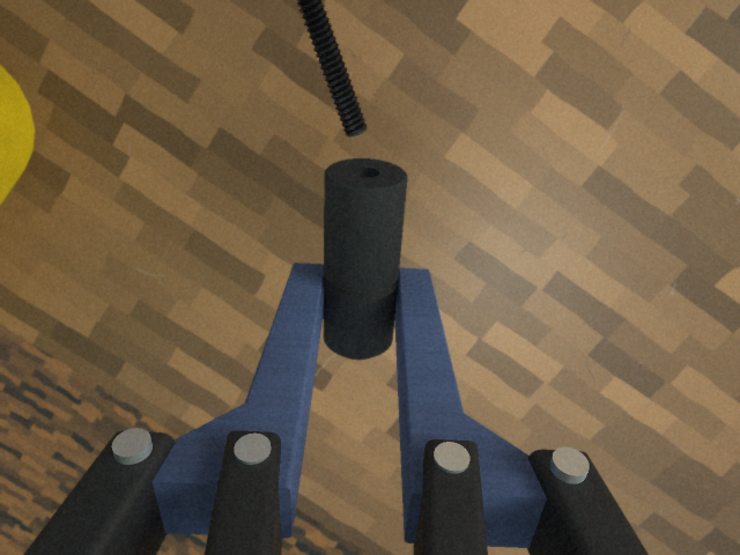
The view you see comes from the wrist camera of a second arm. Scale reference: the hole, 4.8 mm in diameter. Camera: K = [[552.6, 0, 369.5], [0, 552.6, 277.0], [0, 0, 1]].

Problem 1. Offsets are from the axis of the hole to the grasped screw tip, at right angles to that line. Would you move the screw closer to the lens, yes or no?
No

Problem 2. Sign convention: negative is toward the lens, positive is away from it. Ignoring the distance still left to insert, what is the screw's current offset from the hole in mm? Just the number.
-3.0

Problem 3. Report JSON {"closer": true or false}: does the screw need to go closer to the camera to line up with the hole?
{"closer": false}

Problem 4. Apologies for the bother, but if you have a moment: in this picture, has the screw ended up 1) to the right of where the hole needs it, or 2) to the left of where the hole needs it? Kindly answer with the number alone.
2

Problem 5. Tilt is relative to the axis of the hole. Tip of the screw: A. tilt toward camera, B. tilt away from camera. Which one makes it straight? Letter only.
A

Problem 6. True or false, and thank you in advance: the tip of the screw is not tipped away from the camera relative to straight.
False

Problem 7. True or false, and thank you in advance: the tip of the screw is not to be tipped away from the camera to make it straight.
True

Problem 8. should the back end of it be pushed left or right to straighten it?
right

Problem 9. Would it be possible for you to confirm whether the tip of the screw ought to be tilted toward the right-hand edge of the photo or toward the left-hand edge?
It ought to be tilted toward the left-hand edge.
